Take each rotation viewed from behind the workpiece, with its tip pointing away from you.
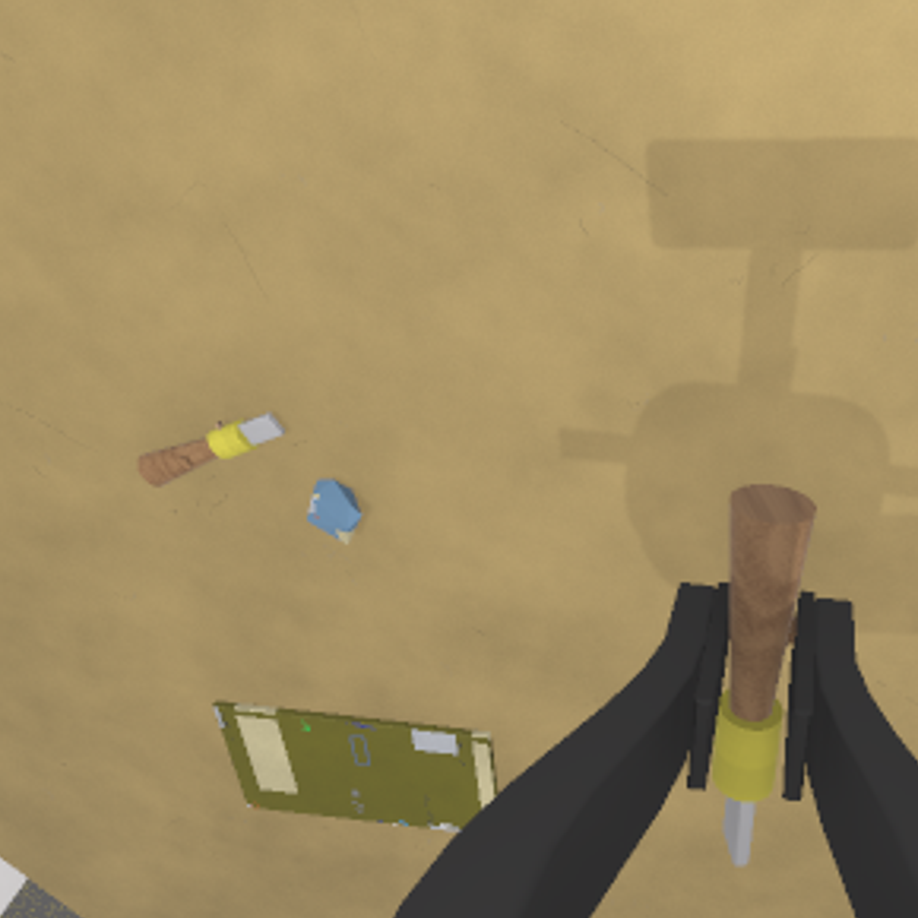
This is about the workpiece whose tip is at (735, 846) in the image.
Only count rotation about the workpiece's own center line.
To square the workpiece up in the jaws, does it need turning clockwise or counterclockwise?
Clockwise
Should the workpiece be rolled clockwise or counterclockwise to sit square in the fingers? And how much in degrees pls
Clockwise, 17°
